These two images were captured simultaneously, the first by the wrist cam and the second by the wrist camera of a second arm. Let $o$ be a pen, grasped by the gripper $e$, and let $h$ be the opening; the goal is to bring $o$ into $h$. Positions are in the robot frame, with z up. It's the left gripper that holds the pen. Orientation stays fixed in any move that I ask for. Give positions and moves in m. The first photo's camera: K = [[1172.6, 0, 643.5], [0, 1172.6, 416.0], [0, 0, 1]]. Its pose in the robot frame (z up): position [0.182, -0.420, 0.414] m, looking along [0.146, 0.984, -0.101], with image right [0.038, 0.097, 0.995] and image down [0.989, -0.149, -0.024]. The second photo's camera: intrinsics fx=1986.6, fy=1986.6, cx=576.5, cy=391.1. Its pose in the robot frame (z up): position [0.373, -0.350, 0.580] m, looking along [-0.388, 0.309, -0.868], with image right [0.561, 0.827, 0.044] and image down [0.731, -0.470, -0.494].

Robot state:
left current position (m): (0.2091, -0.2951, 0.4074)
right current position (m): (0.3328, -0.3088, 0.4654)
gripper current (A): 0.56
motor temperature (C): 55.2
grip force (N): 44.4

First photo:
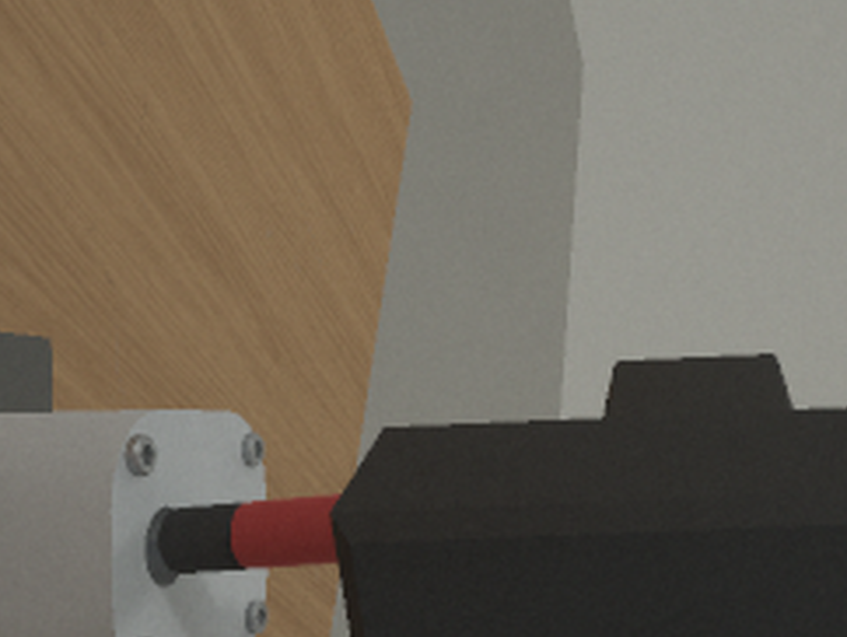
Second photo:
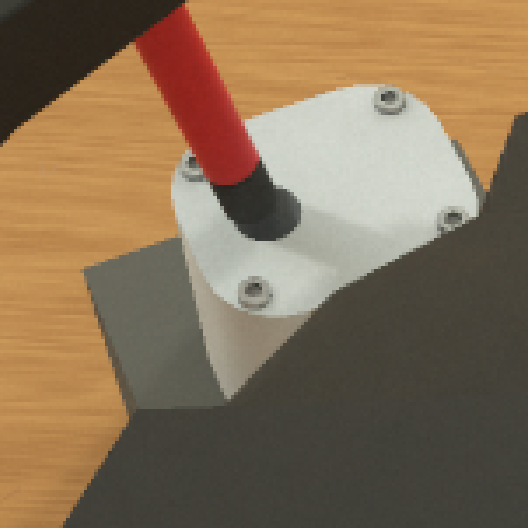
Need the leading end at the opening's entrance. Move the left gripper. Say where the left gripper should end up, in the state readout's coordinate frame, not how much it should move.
(0.2102, -0.2935, 0.4054)
